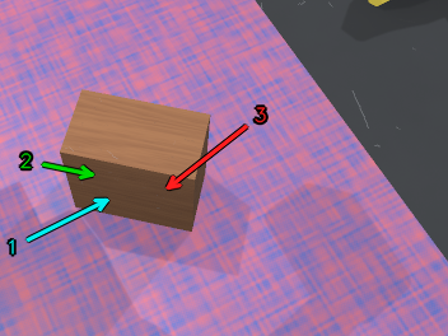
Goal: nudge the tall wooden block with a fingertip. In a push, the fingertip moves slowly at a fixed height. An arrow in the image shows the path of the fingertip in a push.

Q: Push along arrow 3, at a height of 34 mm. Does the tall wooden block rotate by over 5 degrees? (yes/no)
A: yes
